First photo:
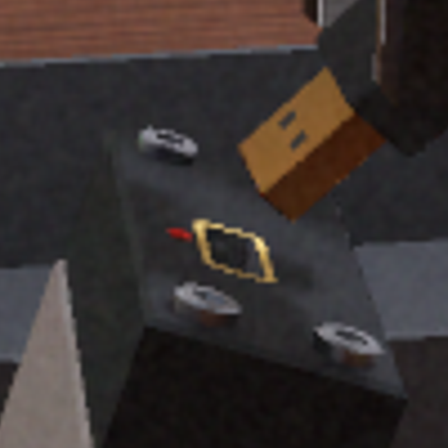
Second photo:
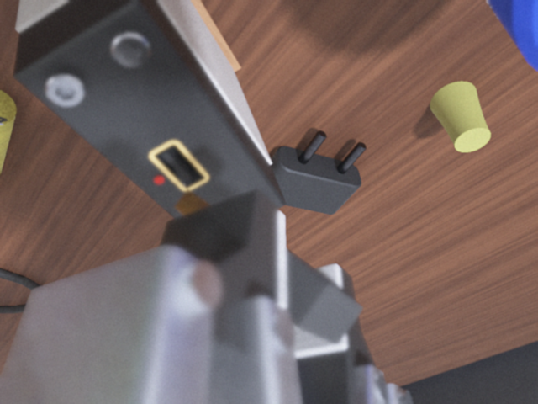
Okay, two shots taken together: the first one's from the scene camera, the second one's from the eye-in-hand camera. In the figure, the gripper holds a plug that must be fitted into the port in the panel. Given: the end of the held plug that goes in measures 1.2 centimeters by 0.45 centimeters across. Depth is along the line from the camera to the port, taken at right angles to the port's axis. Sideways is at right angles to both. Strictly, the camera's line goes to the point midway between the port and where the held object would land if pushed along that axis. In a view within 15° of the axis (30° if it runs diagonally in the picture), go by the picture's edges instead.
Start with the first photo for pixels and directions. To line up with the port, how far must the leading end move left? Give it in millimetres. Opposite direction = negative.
0.5
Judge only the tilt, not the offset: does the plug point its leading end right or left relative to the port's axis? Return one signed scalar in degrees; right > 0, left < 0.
-27
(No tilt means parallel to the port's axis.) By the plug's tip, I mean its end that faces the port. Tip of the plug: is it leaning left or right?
Left.
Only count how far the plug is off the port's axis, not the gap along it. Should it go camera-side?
No.
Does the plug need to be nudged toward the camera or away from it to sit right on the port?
Away from it
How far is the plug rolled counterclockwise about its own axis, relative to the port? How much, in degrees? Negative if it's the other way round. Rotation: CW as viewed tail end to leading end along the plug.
8
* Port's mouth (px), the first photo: [234, 251]
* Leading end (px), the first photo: [264, 185]
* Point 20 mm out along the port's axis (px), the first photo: [302, 62]
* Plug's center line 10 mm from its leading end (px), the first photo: [344, 114]
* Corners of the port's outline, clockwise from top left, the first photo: [202, 224], [254, 238], [266, 279], [212, 264]
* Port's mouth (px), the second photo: [180, 167]
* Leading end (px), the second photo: [198, 209]
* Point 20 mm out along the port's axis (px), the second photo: [197, 241]
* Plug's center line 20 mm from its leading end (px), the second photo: [260, 258]
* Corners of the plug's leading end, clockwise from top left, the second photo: [186, 188], [220, 211], [208, 228], [173, 206]
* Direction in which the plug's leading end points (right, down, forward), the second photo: [-0.65, -0.43, 0.62]
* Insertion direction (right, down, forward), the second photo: [-0.27, -0.72, 0.63]
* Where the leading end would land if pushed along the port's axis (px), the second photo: [191, 180]
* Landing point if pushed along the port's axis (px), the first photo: [234, 266]
